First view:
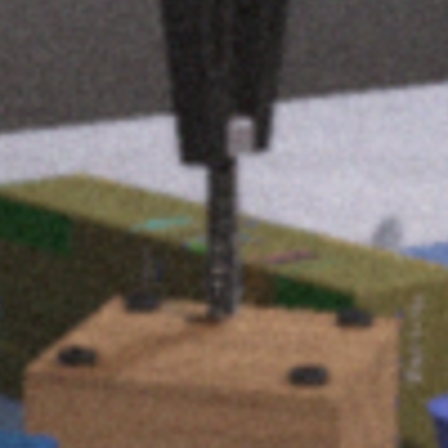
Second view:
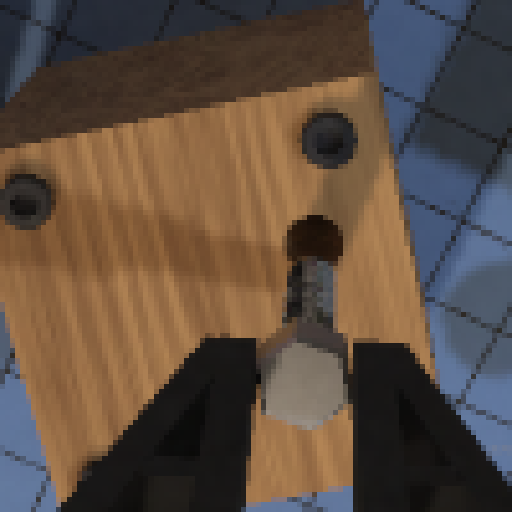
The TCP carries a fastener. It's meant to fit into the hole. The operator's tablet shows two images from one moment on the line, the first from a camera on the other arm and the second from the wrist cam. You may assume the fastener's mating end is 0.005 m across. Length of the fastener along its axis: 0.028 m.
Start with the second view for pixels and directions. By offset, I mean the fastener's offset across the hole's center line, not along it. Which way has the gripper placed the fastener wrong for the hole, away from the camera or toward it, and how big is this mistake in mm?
Away from the camera, 3 mm.
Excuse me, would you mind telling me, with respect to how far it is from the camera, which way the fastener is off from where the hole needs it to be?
Too far from the camera
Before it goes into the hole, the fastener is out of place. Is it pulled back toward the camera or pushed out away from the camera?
Pushed out
